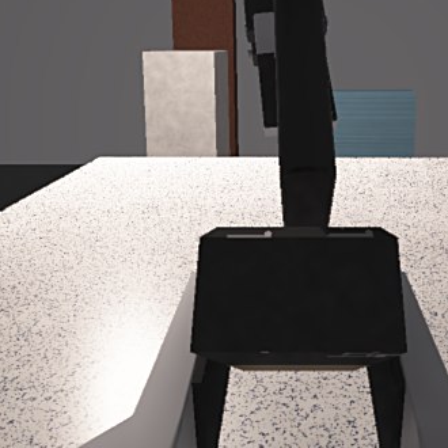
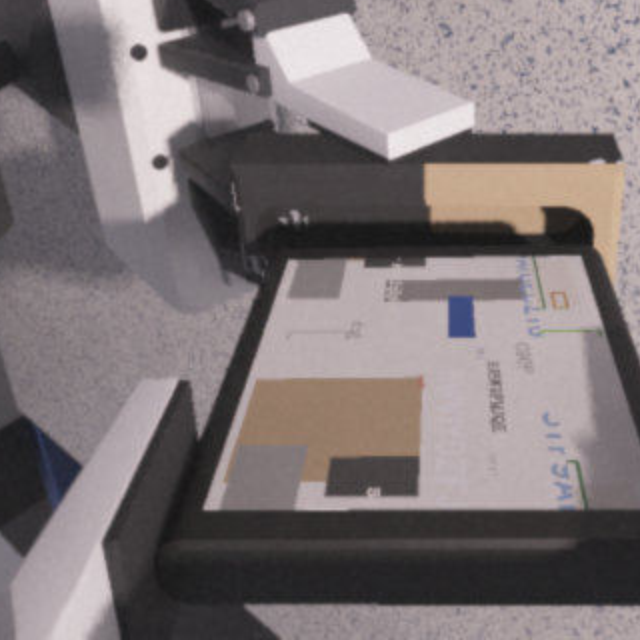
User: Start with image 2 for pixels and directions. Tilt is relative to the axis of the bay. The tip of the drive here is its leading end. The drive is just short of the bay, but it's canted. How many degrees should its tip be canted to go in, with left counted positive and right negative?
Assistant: -2°
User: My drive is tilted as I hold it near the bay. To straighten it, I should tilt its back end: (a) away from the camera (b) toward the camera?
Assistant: a
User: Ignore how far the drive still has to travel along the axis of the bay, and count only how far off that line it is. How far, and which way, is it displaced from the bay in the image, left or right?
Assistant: 3 mm right
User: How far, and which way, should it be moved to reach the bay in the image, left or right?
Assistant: 3 mm left
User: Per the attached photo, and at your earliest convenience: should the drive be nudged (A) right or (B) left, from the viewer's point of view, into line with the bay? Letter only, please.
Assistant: B
